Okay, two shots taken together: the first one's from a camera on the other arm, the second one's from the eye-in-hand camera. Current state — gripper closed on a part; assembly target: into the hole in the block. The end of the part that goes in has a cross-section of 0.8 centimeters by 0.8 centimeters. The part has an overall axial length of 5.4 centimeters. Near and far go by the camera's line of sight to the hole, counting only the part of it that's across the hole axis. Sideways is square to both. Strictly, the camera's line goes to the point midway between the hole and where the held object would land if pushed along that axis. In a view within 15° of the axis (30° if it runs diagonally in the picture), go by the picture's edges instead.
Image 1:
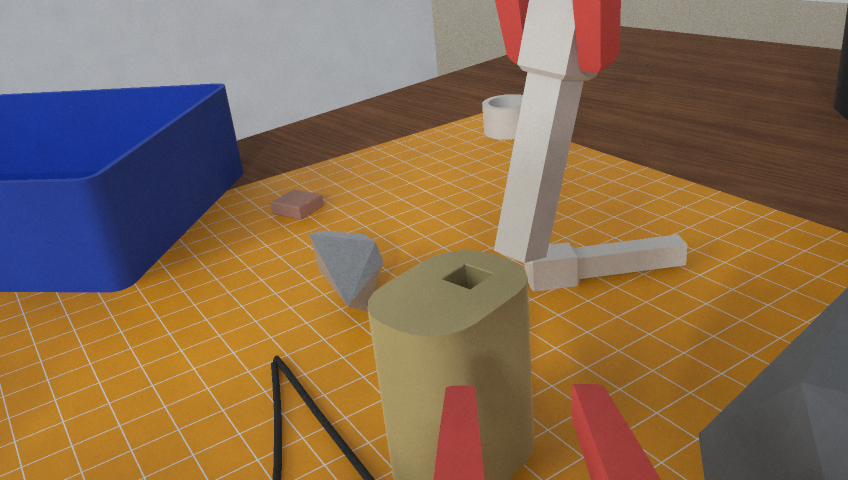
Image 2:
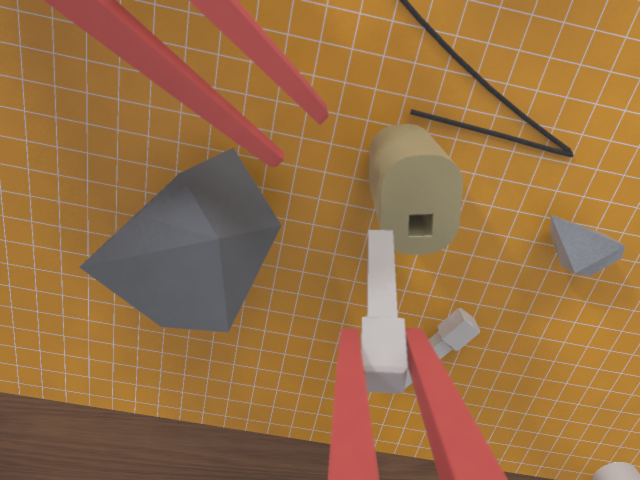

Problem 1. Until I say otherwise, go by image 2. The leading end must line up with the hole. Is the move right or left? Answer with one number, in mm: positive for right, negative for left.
14.4

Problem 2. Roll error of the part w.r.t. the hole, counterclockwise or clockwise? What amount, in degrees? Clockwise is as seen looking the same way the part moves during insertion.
clockwise, 1°

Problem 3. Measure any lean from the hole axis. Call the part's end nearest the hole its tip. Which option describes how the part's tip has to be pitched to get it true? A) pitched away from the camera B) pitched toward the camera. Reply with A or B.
A

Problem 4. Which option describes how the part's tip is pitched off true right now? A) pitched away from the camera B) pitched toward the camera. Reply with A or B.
B

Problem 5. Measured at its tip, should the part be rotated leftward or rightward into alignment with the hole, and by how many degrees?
Leftward, 9°
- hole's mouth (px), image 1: (467, 276)
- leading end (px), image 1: (520, 253)
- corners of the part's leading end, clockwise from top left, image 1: (493, 250), (516, 245), (546, 257), (524, 263)
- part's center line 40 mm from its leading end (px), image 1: (558, 61)
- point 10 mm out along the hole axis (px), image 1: (464, 237)
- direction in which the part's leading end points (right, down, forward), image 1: [-0.15, 0.94, 0.31]
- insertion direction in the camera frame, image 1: [0.10, 0.89, 0.44]
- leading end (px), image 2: (380, 239)
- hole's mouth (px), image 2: (420, 225)
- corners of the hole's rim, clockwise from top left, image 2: (409, 215), (433, 214), (431, 235), (408, 236)
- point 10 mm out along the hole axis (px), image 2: (425, 237)
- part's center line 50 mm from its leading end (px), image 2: (382, 367)
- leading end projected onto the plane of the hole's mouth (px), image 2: (377, 227)
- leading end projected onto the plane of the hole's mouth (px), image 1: (521, 294)

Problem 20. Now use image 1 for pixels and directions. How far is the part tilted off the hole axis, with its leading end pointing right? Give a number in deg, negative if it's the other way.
-13

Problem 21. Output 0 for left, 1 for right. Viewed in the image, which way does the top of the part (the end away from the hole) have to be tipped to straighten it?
0
